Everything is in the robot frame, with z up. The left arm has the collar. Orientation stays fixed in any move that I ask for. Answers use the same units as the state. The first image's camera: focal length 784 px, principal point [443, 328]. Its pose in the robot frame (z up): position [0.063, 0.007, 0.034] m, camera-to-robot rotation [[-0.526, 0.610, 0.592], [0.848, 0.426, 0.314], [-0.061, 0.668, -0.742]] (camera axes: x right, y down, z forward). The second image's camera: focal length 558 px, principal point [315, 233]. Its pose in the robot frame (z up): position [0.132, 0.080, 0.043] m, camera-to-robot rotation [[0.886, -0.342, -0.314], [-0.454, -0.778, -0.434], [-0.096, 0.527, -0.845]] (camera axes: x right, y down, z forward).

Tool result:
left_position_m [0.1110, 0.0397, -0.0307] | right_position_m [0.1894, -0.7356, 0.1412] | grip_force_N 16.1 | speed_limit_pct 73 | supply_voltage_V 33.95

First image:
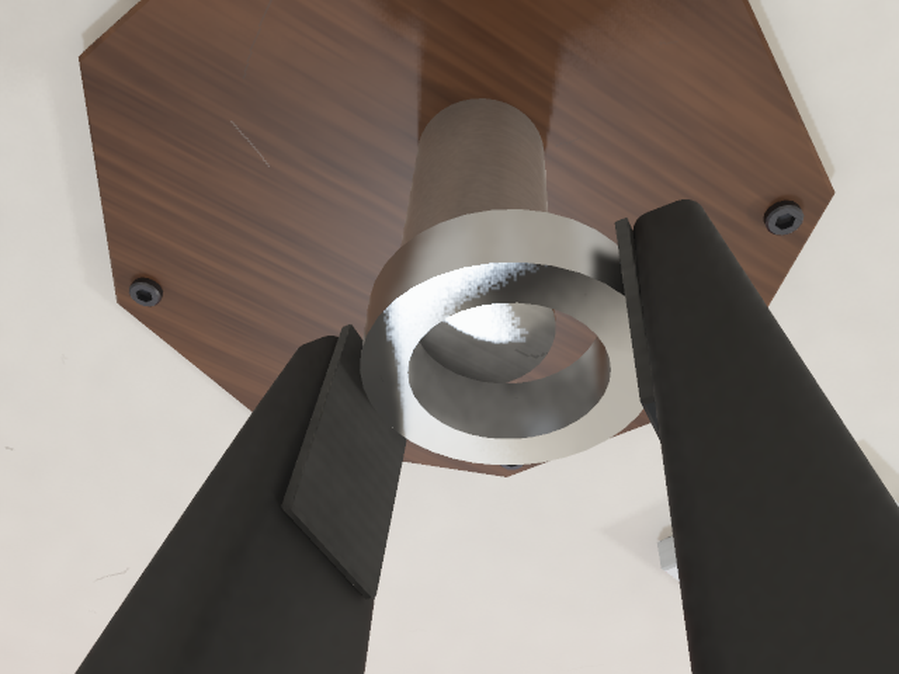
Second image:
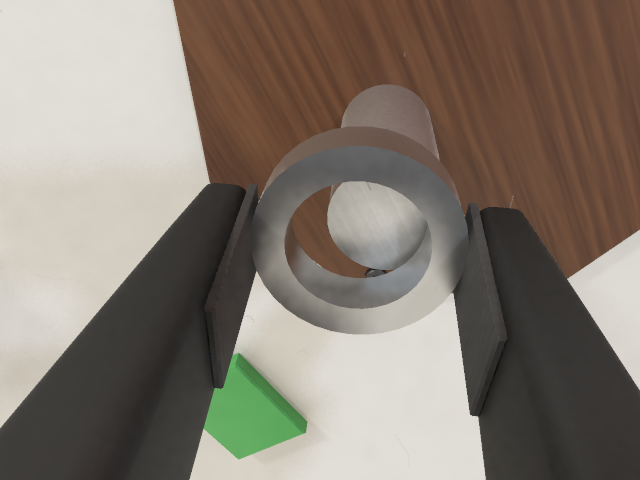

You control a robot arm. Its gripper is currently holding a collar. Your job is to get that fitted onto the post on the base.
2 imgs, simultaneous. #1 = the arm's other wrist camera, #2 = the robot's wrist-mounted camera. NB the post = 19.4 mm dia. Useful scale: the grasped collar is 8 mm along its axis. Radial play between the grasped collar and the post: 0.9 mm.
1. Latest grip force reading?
16.1 N

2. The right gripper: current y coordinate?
-0.7356

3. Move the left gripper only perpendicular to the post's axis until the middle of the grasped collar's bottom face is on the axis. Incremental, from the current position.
[0.0041, -0.0021, 0.0000]
